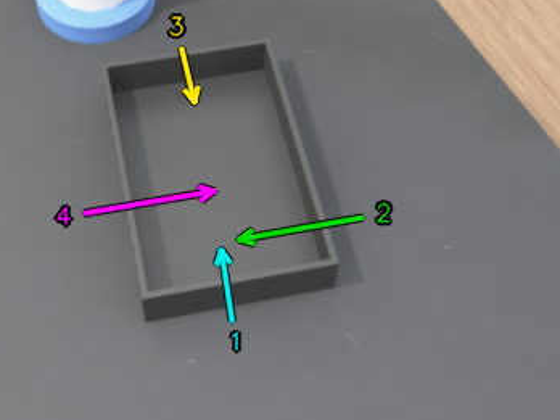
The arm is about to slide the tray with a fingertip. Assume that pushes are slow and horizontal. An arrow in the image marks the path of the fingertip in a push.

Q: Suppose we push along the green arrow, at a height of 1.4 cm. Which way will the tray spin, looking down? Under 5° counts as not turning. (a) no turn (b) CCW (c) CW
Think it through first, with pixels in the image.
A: The push goes from (361, 217) to (239, 239).
In the image, it goes mostly left.
The center of mass is at (211, 176). Projected to the push's height, it's at (211, 171).
The push's line passes below the center of mass.
Pushing left, below the center of mass, turns it clockwise.
Answer: c
